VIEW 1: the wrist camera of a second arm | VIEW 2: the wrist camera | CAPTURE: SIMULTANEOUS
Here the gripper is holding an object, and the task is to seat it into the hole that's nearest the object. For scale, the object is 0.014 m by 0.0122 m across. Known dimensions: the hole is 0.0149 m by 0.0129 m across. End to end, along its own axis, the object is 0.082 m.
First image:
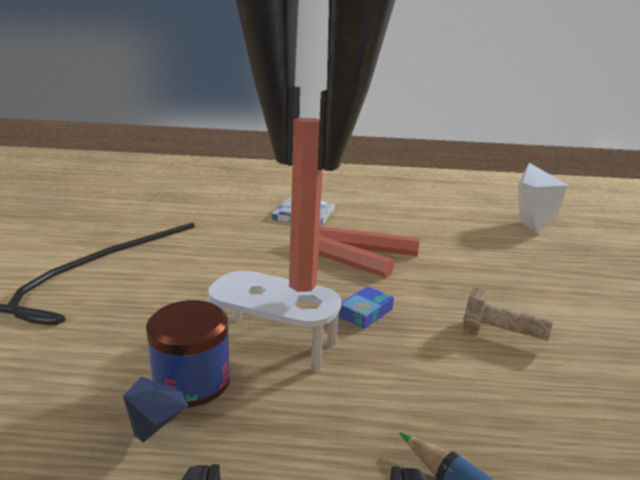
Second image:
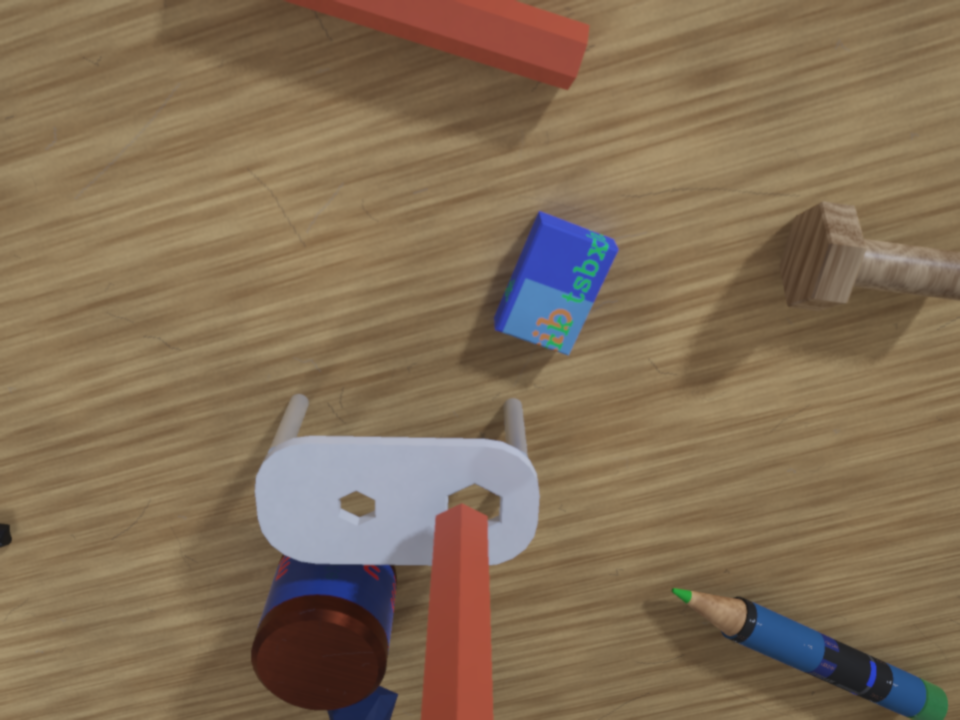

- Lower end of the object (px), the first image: (302, 286)
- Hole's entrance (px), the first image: (307, 301)
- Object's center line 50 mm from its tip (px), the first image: (306, 189)
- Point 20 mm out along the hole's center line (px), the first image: (308, 266)
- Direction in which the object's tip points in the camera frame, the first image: [-0.05, 0.93, 0.37]
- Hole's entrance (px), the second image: (473, 510)
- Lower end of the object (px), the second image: (461, 528)
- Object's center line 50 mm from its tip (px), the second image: (457, 691)
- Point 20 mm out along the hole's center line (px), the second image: (474, 563)
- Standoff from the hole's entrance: 8.1 mm
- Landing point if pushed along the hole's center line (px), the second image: (461, 508)
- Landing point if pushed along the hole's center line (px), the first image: (302, 300)
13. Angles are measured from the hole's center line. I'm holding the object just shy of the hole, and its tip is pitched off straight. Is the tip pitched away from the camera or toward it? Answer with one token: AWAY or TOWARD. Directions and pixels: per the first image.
TOWARD
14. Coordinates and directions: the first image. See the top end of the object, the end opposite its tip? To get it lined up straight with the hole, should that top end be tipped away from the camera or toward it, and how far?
Toward the camera, 2 degrees.
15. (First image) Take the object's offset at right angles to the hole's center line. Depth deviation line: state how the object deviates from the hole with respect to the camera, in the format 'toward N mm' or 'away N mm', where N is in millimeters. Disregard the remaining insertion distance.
away 1.6 mm
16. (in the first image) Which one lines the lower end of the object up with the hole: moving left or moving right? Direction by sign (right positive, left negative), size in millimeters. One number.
2.6
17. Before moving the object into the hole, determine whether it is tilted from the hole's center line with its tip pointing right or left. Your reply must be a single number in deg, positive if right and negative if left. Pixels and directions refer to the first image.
-1
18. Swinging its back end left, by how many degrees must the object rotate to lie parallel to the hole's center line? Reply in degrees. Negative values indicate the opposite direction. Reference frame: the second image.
0
